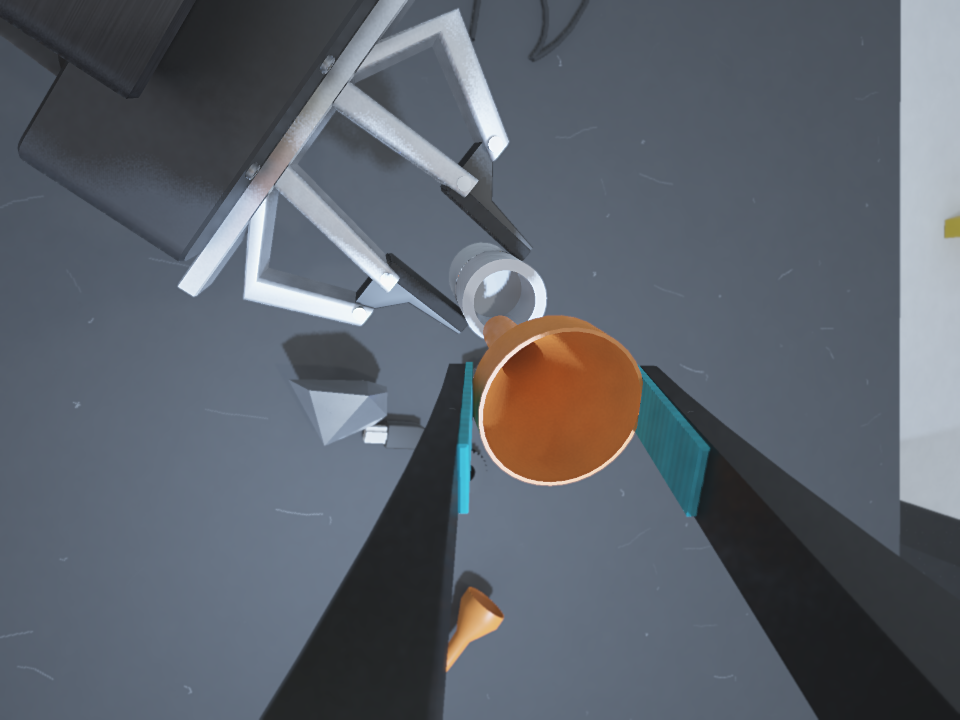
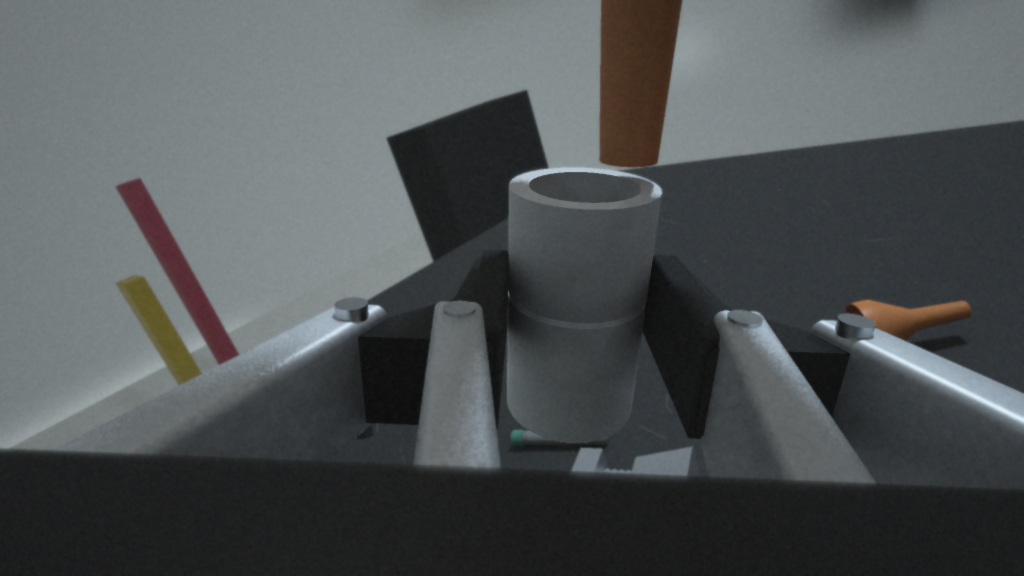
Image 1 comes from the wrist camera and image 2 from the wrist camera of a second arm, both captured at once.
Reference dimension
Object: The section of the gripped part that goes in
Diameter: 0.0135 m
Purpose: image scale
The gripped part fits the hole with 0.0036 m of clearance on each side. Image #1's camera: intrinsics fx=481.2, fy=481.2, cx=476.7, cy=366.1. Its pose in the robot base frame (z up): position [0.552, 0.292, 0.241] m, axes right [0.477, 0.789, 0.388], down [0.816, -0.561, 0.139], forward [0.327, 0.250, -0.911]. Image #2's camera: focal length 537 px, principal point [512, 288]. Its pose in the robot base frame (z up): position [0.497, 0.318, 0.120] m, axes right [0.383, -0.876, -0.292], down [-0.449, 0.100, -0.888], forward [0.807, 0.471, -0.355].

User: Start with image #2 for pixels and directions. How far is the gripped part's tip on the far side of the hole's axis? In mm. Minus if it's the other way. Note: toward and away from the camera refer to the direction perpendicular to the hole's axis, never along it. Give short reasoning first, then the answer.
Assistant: Image #2: tip at [628, 161], hole at [584, 185]
Image #1: tip at [499, 331], hole at [504, 302]
Let g be the gap along the axis, d the offset away from image #2's camera, and s the offset to the right in image #2
s ≈ 7.6 mm
In image #2 it looks 5.0 mm out along the axis: 0.96 g + 0.27 d - 0.01 s = 5.0
In image #1 it looks 5.8 mm out along the axis: 0.3 g + 0.95 d - 0.02 s = 5.8
Solving: g = 3.9 mm, d = 5.0 mm
Final answer: 5.0

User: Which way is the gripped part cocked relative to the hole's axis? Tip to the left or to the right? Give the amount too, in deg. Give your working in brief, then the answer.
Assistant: Tip at [628, 161]
20 mm back along its center line: [637, 44]
If it were straight, that would be at [640, 44]
The difference has a component of 3.2 px to the left
At about 5.95 px/mm, that's 3.2 / 5.95 = 0.5 mm
Its tail end leans asin(0.5 / 20) = 1° that way, so its tip points to the right
Final answer: Right, 1 deg
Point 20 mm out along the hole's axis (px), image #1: [518, 317]
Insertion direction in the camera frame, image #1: [-0.15, -0.34, 0.93]
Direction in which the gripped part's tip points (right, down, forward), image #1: [-0.18, -0.34, 0.92]
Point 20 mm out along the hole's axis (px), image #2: [593, 69]
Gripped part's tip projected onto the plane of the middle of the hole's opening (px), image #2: [626, 181]
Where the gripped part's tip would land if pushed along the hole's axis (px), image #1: [497, 328]

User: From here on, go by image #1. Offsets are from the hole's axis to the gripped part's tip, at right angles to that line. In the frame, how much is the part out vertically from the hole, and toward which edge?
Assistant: 8.8 mm, toward the bottom edge

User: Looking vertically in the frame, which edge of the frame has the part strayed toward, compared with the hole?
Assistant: The bottom edge
